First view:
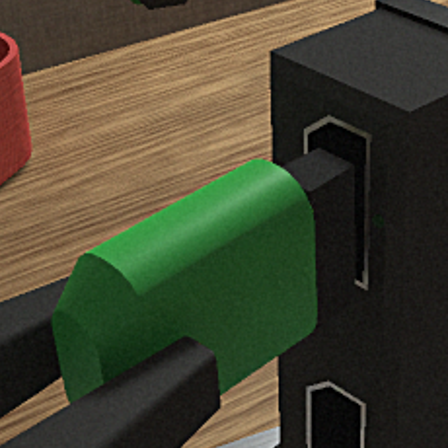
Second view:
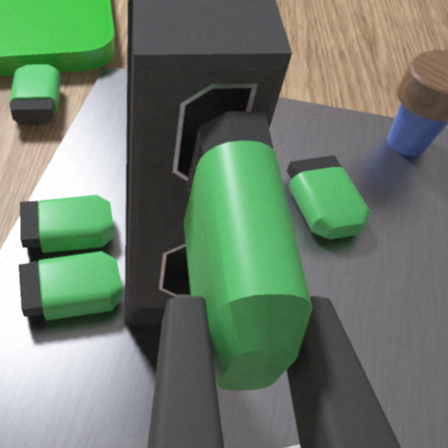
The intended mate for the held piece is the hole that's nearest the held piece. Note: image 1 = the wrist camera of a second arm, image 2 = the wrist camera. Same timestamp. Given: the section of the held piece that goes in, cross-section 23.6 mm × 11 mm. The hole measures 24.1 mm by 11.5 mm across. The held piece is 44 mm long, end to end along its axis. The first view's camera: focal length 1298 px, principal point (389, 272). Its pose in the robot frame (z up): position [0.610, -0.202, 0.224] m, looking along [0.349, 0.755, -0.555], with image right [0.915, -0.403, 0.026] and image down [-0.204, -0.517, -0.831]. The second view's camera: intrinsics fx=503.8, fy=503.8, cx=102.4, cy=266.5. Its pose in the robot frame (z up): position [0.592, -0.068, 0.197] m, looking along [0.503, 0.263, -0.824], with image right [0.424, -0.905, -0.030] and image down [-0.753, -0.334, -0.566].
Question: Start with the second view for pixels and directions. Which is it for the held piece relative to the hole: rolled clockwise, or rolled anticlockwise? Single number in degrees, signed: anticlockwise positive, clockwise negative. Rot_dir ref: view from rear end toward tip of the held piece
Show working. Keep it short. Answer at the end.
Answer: Across its tip, its midline runs from (192, 157) to (248, 157)
Matched to the hole, that would run from (192, 157) to (248, 156)
So it's rolled about 2° clockwise
Answer: -2
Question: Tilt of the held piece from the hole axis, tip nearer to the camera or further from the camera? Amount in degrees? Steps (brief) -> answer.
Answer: If it were straight, the held piece would be seen about 44° from end-on
It's seen about 48° from end-on
Its rear end leans 48 - 44 = 4° further from the camera, so its tip points nearer to the camera
Answer: Nearer, 4°
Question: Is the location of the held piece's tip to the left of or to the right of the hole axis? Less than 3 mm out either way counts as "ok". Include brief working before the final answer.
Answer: Tip at (220, 157), hole at (209, 140)
Gap along the axis ≈ 3.6 mm
Pushed straight in, it lands at (218, 144)
Its miss has a component of 8.0 px to the right
Scale that way ≈ 5.17 px/mm
Offset = 8.0 / 5.17 = 1.5 mm
Answer: ok
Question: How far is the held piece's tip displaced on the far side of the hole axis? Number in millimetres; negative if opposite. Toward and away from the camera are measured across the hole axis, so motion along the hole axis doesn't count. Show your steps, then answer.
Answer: The second view: tip at (220, 157), hole at (209, 140)
The first view: tip at (327, 220), hole at (336, 198)
Let g be the gap along the axis, d the offset away from the second view's camera, and s the offset to the right in the second view
s ≈ 1.5 mm
In the second view it looks 3.6 mm out along the axis: 0.67 g + 0.74 d - 0.01 s = 3.6
In the first view it looks 2.2 mm across the axis (down is positive): 0.9 d + 0.43 s = 2.2
Solving: g = 3.5 mm, d = 1.7 mm
Answer: 1.7
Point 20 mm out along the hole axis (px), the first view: (231, 251)
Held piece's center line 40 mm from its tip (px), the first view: (105, 359)
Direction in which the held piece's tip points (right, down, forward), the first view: [0.66, -0.46, 0.60]
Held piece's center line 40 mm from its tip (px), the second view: (250, 348)
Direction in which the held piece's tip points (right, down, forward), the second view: [0.00, -0.86, 0.51]
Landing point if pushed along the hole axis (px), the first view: (345, 210)
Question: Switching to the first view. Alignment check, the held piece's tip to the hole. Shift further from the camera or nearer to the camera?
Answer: Further
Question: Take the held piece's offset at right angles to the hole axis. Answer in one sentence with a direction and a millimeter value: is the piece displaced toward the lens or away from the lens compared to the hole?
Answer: It is displaced 0.7 mm toward the lens.
